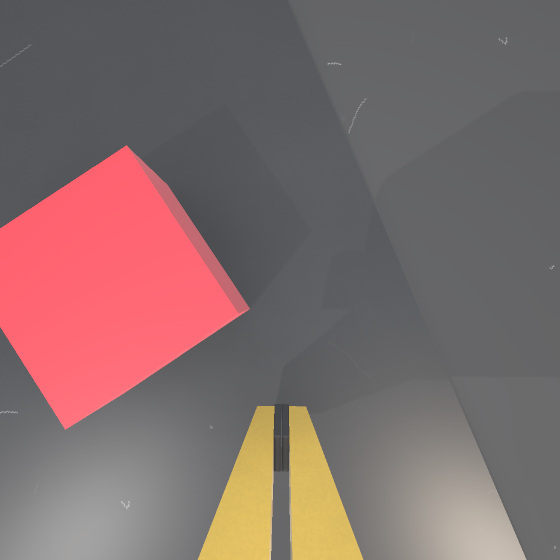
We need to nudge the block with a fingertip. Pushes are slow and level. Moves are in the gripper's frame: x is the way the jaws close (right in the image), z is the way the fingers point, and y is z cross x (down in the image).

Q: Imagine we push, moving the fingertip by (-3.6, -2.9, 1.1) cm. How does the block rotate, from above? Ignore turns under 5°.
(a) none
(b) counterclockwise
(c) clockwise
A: a

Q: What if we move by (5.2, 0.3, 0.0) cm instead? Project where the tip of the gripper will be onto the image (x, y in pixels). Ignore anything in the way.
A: (447, 429)
